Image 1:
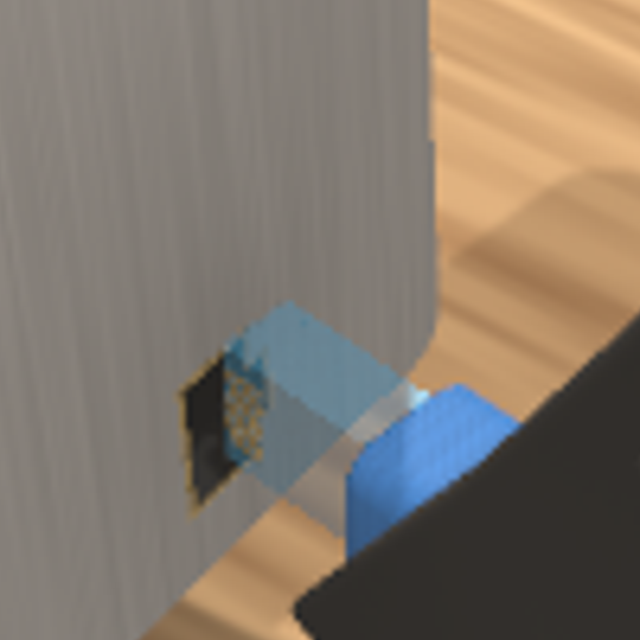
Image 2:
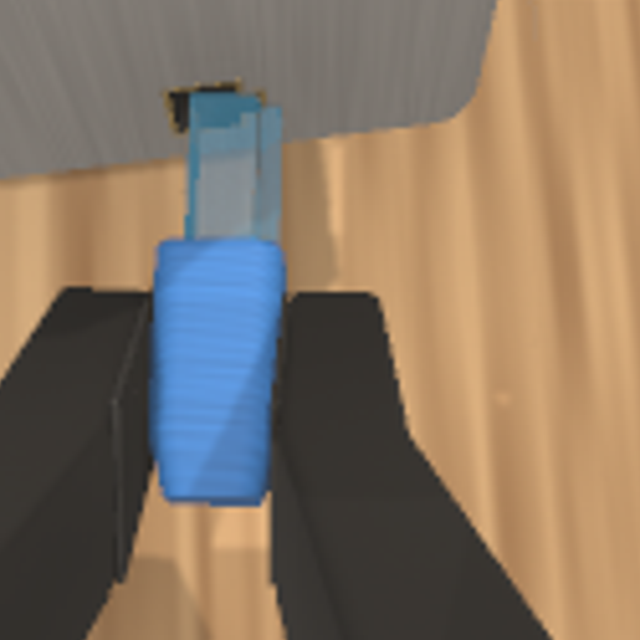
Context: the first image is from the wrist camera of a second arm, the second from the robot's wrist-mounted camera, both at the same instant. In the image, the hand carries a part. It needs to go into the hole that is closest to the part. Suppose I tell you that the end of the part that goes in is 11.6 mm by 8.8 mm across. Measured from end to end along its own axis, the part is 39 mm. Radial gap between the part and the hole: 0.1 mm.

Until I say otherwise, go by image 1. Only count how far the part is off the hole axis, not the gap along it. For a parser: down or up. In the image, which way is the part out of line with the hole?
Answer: up
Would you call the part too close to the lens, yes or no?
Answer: Yes
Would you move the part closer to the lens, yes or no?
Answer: No
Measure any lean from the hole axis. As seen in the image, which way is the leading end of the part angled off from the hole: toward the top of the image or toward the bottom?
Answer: top
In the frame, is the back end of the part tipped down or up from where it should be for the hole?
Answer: down
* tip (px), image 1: (256, 378)
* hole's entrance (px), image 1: (218, 423)
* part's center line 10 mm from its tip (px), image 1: (354, 446)
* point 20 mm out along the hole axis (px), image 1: (442, 529)
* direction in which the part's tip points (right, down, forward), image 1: [-0.77, -0.47, 0.44]
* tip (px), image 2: (228, 111)
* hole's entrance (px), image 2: (206, 108)
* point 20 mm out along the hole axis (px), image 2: (228, 292)
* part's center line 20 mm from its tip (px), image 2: (221, 303)
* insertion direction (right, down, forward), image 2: [-0.14, -0.95, 0.28]
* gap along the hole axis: 2.1 mm
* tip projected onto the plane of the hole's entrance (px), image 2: (225, 92)
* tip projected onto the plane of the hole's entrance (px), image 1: (233, 367)
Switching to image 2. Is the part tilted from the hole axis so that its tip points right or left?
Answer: right
